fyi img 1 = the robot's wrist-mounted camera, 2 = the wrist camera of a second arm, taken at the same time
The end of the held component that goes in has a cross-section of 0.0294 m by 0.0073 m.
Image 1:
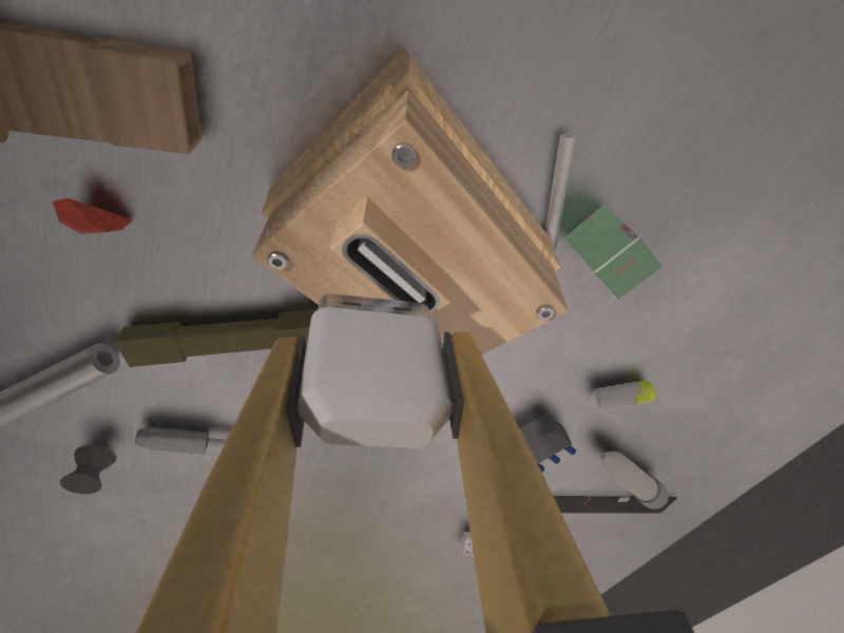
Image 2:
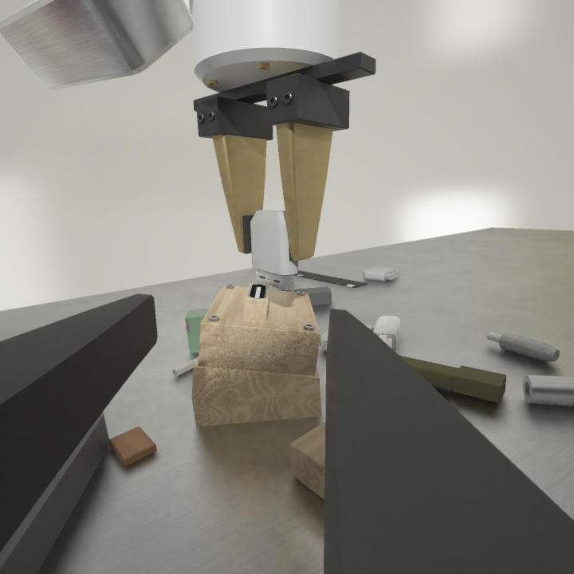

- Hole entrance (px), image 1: [393, 278]
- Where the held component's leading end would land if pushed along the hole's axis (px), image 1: [376, 299]
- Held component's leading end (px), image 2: [274, 284]
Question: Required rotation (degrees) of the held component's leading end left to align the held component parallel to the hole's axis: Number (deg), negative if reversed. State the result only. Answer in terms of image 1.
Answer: -5
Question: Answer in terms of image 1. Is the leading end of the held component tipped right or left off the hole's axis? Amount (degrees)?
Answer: Left, 5°
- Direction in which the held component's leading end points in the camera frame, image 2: [0.02, 0.97, 0.25]
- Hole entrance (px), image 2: [258, 290]
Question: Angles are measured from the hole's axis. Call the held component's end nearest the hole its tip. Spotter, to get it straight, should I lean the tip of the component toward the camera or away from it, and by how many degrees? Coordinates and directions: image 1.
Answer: Toward the camera, 6°
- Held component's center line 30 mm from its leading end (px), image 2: [273, 229]
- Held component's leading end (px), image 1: [375, 308]
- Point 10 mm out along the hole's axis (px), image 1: [391, 304]
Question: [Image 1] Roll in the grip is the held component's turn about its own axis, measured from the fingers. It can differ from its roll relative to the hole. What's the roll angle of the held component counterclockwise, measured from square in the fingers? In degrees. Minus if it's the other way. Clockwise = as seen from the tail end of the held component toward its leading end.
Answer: -9
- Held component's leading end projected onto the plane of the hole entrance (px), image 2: [274, 291]
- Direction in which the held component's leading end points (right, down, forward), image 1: [-0.09, -0.64, 0.76]
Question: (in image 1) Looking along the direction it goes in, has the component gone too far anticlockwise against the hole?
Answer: Yes
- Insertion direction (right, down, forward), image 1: [0.00, -0.71, 0.71]
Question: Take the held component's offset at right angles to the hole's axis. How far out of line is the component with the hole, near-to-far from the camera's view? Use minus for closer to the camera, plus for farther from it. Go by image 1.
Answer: +8.1 mm
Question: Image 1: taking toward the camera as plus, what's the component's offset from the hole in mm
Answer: -8.1 mm
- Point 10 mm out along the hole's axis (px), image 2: [259, 272]
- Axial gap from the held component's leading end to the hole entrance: 3.6 mm
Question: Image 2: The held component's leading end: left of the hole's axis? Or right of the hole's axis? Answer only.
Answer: Right
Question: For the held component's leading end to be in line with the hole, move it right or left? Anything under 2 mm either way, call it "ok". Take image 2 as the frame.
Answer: Left
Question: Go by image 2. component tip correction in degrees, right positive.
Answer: -7
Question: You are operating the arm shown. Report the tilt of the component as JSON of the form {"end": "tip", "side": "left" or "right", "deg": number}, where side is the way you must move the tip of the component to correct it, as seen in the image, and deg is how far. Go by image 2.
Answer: {"end": "tip", "side": "left", "deg": 7}
